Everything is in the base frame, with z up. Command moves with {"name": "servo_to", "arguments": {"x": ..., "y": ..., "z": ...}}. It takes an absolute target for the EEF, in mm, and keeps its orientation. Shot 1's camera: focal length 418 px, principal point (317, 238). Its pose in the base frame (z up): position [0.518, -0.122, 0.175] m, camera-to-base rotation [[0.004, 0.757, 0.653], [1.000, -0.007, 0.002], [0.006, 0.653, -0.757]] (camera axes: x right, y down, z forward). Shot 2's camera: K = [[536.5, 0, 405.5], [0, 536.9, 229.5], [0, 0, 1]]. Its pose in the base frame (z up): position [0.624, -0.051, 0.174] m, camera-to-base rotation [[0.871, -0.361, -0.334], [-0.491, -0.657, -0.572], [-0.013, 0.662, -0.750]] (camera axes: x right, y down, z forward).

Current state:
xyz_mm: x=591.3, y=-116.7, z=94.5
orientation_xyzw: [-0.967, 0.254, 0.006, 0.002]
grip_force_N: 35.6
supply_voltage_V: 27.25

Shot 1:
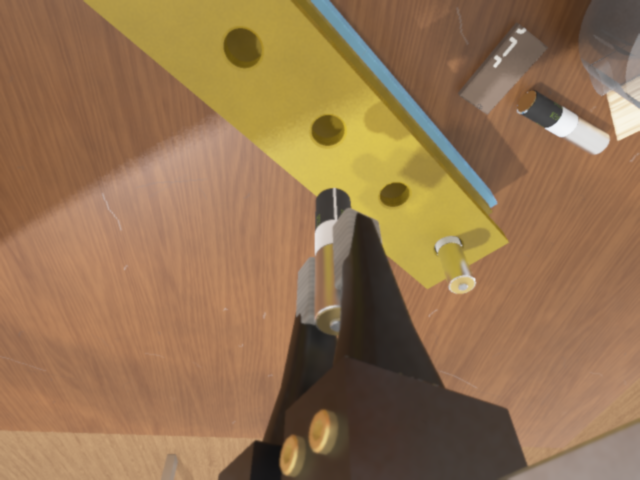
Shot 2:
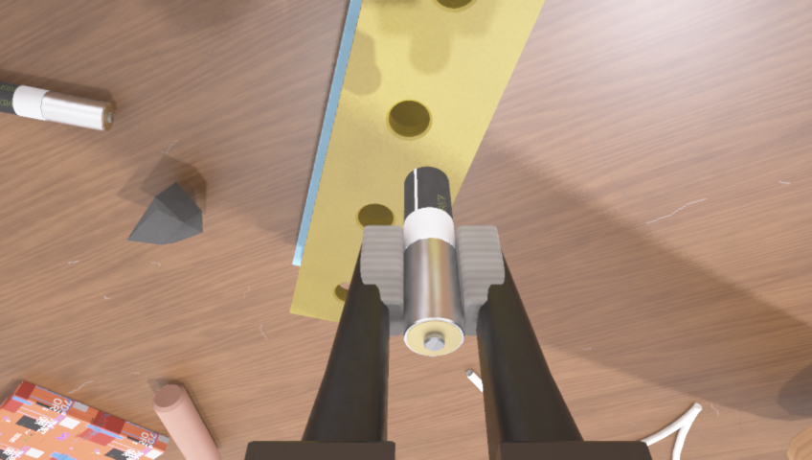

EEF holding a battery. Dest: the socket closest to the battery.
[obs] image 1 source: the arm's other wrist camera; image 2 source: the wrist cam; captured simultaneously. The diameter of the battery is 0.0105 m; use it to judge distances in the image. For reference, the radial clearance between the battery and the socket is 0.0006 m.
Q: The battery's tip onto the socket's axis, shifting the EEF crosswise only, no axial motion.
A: {"name": "servo_to", "arguments": {"x": 585.9, "y": -117.4, "z": 94.5}}

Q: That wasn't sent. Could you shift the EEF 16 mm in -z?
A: {"name": "servo_to", "arguments": {"x": 591.3, "y": -116.7, "z": 78.5}}
